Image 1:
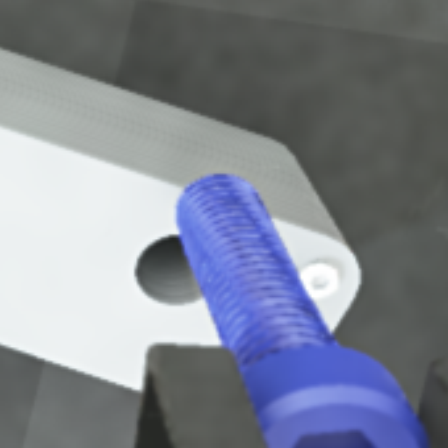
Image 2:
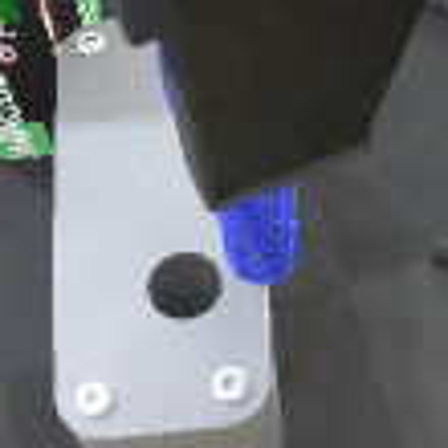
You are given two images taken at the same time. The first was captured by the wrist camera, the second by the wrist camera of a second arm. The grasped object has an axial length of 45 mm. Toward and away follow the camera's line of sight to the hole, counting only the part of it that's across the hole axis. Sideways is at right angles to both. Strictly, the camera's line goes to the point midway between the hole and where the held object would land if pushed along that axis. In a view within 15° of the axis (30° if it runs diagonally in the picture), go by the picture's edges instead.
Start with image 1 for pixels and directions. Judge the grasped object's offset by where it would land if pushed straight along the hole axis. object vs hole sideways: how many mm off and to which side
6.7 mm, right
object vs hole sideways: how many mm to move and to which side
6.7 mm, left
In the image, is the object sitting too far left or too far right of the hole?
Right
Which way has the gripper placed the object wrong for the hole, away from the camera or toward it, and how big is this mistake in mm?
Toward the camera, 9.2 mm.
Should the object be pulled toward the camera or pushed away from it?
pushed
